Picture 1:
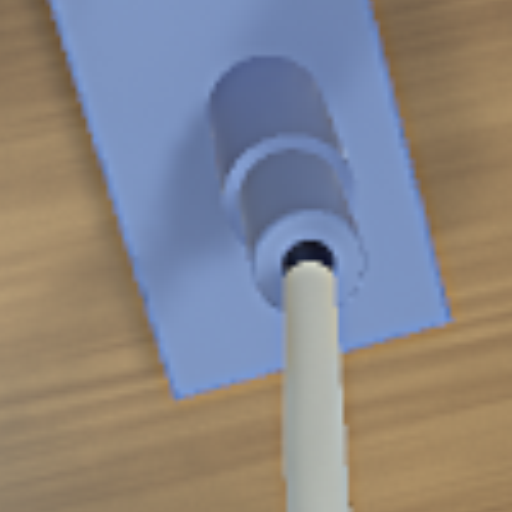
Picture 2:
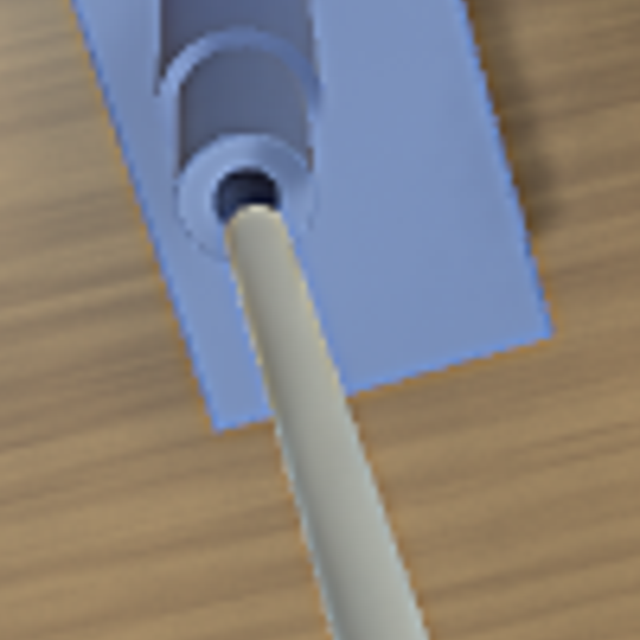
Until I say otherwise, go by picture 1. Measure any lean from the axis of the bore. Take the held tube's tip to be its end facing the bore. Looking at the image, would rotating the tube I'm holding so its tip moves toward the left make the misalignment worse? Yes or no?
No
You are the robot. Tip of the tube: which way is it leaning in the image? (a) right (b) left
a
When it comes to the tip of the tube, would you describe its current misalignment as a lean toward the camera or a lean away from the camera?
Toward
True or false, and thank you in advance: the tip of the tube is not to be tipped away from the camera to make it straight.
False
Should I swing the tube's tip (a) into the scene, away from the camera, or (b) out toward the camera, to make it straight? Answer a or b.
a
